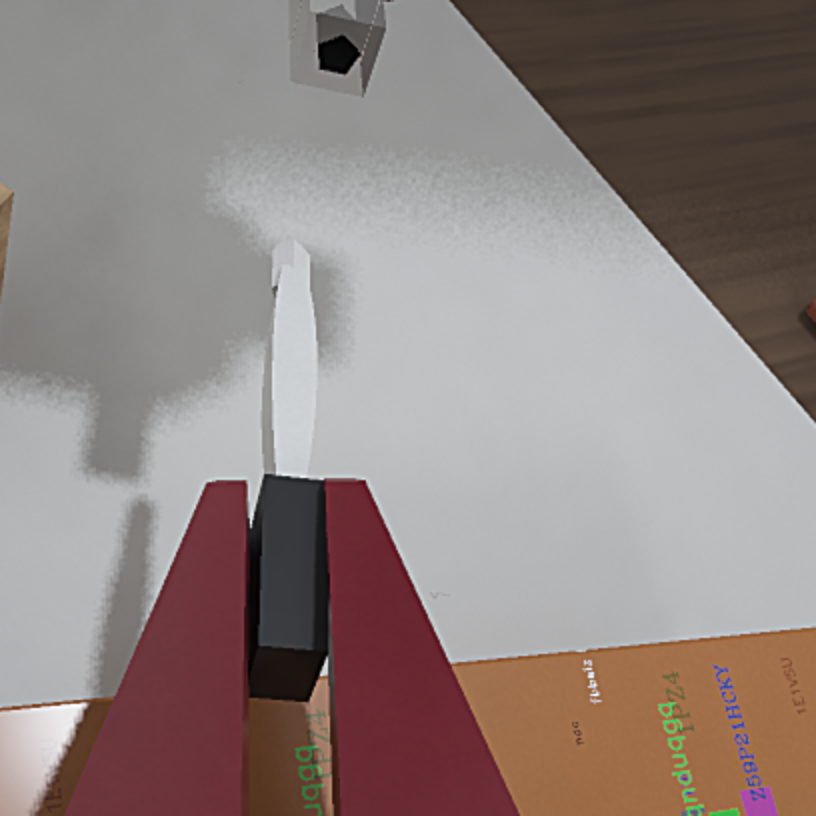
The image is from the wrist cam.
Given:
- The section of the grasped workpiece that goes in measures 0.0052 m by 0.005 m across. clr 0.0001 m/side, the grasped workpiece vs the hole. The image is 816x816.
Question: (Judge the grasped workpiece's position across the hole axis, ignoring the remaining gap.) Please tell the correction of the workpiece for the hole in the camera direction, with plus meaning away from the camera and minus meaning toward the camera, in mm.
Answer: -29 mm
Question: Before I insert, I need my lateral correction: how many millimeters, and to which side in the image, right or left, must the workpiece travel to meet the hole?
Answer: 7 mm, right
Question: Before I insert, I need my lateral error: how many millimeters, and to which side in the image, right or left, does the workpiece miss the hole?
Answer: 7 mm, left
